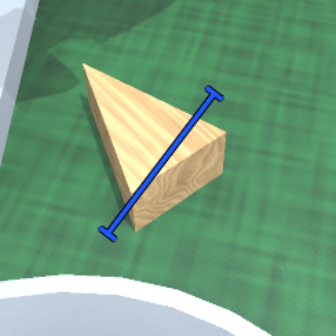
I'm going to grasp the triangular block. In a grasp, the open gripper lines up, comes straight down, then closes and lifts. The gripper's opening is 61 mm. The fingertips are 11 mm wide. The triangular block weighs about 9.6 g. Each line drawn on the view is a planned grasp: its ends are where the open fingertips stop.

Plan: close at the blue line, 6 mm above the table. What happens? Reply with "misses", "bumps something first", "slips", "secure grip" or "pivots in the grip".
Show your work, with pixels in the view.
Open fingertips: (107, 233) and (214, 93)
Way in: clear.
The fingers overlap it by 13 mm from their tips.
Width at the pads: 31 mm
Once gripped, the pads press on it head-on.
Weight: about 9.6 g
Center of mass: (146, 147), 8 mm horizontally from the middle of where it's gripped
The pads can hold that.
Answer: secure grip
